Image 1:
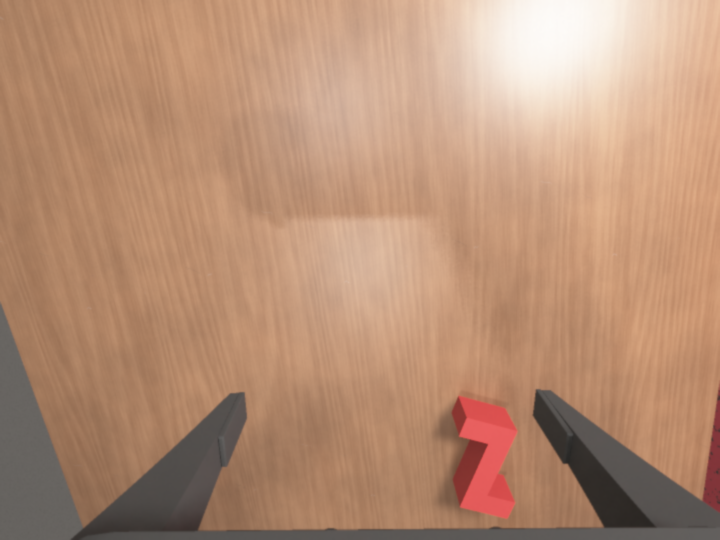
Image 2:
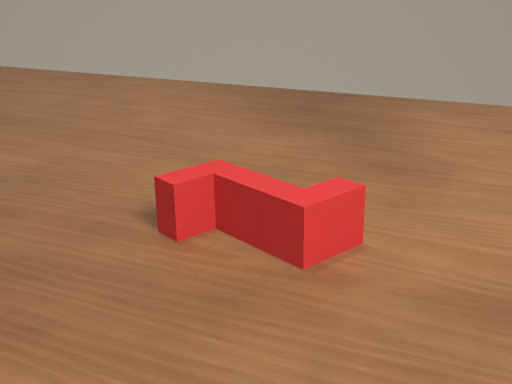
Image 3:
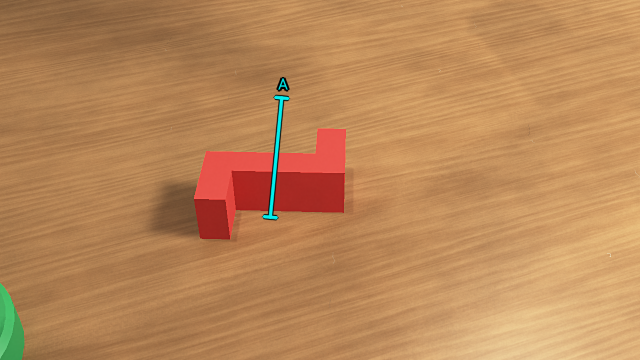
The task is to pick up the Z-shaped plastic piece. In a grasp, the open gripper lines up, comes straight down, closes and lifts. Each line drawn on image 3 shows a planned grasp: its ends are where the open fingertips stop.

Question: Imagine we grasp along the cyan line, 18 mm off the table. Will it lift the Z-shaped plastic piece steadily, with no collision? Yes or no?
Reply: Yes
